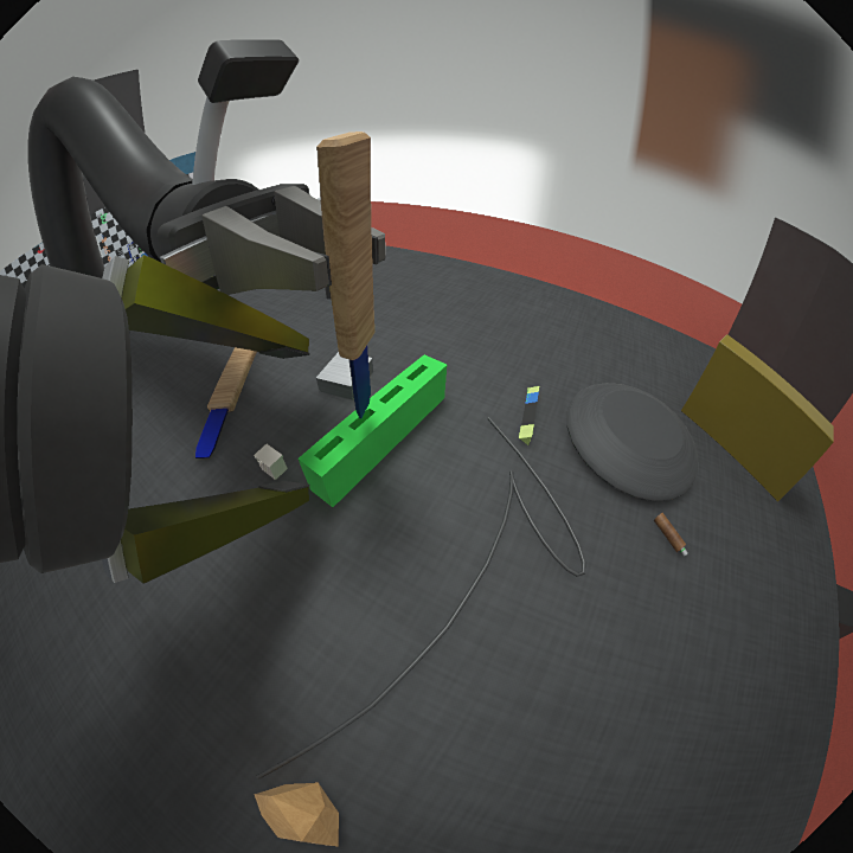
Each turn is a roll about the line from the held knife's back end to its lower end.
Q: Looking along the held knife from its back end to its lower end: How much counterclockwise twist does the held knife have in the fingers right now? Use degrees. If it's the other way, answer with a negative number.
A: 19
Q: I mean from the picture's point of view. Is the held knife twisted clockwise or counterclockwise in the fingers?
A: Counterclockwise
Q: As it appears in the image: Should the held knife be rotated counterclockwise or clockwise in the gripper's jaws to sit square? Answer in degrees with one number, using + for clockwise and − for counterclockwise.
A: 19
